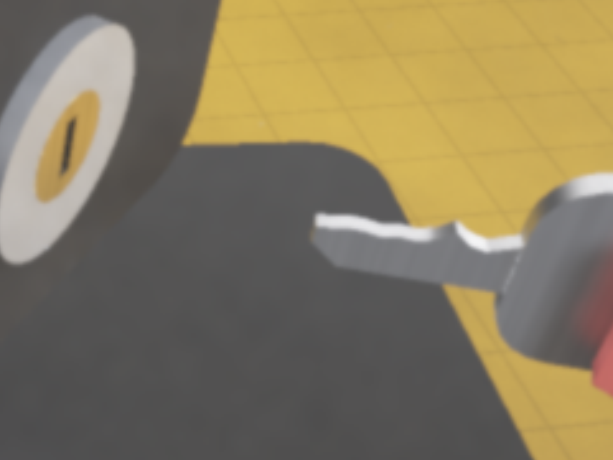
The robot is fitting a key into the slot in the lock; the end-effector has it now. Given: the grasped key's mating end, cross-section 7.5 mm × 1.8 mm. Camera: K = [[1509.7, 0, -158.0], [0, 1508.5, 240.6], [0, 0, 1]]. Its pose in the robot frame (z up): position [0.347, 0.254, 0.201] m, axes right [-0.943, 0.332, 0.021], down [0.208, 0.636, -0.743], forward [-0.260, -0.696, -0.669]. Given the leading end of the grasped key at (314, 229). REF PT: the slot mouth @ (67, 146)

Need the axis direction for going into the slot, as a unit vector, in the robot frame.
[0.55, -0.84, 0.00]
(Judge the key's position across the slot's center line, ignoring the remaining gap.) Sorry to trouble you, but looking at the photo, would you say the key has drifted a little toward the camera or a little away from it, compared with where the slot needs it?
away
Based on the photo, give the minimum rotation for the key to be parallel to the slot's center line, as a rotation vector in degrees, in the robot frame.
[0, 0, -24]
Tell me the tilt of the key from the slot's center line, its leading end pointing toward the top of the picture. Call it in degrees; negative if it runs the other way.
-15.1
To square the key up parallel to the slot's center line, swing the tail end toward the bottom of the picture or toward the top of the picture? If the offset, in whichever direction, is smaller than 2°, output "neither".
Down
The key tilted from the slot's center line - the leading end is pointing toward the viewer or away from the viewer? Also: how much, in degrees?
Toward, 18.7°
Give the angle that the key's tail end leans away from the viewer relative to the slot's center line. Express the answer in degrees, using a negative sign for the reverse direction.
+18.7
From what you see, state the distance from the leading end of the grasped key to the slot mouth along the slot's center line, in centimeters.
2.72 cm
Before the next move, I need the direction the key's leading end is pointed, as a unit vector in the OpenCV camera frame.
[-0.97, -0.17, 0.16]
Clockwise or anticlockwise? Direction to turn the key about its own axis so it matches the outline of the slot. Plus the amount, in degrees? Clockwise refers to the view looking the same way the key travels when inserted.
Clockwise, 0.7°
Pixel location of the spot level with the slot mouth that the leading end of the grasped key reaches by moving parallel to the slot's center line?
(86, 127)
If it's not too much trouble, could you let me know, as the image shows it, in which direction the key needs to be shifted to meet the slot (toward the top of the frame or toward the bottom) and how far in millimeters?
Toward the bottom of the frame, 2.7 mm
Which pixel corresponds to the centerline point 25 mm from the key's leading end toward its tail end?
(568, 271)
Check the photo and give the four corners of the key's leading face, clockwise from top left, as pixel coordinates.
(316, 215), (316, 226), (311, 242), (311, 231)
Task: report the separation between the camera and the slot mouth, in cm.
16.8 cm
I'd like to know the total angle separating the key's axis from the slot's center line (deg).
23.9°
